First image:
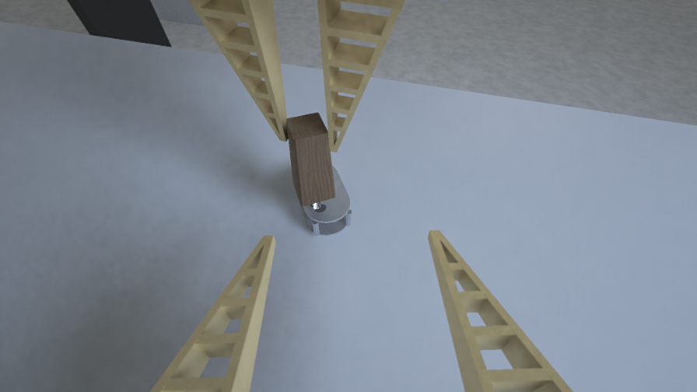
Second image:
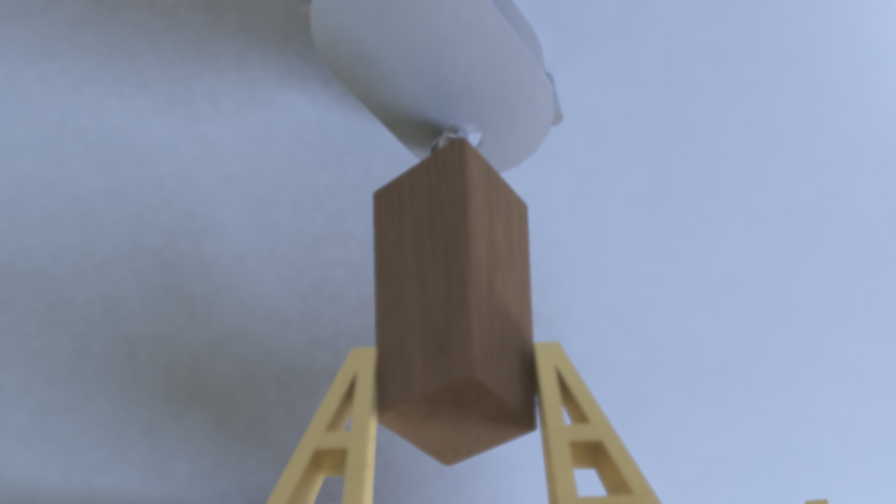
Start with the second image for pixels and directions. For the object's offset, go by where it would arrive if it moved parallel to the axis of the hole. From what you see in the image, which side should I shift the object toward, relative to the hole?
The right
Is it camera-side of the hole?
No.
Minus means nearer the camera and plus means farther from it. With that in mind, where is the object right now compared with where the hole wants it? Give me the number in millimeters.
+0.6 mm
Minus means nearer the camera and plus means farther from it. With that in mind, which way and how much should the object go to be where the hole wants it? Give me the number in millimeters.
-0.6 mm
